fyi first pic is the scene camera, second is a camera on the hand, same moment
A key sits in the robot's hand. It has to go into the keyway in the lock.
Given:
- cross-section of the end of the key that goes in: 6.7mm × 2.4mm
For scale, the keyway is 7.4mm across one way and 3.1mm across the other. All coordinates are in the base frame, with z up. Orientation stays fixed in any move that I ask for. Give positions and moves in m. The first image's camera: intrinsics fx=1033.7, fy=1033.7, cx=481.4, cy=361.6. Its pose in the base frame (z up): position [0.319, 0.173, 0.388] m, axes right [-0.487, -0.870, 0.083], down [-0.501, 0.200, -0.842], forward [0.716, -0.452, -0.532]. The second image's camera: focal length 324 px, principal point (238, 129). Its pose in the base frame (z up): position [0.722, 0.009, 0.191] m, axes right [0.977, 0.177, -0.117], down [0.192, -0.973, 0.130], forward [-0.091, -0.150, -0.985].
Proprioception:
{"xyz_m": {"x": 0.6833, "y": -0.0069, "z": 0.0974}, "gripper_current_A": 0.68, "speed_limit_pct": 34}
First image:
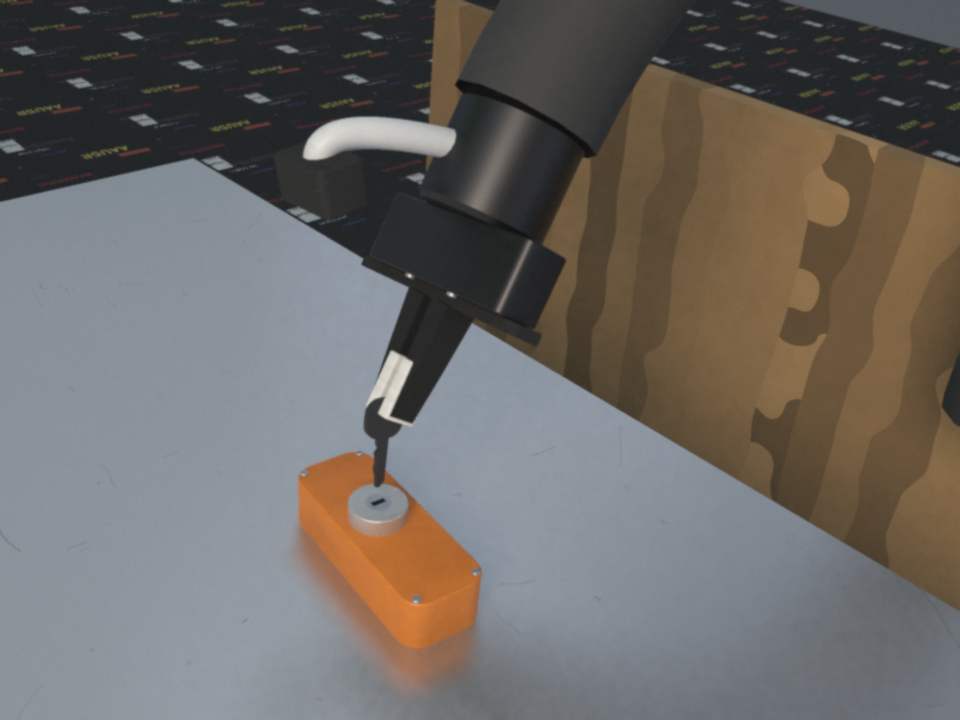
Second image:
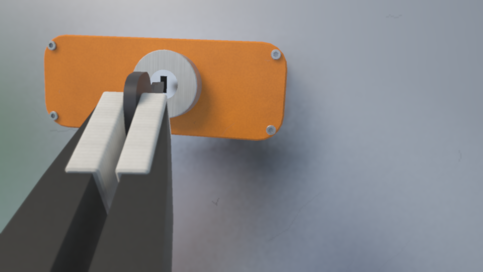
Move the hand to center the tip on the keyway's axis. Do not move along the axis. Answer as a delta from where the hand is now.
{"x": -0.0019, "y": -0.0004, "z": 0.0000}
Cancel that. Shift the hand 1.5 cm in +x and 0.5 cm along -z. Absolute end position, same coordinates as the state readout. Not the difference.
{"x": 0.6983, "y": -0.0069, "z": 0.0924}
